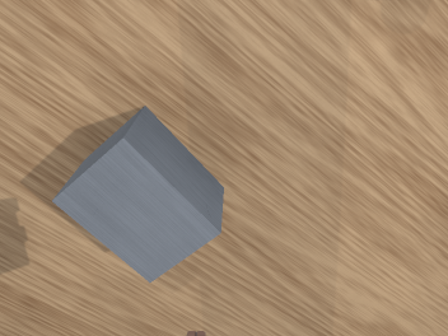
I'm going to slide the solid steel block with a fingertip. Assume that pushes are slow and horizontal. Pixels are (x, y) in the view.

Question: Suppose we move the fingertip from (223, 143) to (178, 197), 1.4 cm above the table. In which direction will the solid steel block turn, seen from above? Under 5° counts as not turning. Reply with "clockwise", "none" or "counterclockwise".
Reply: clockwise
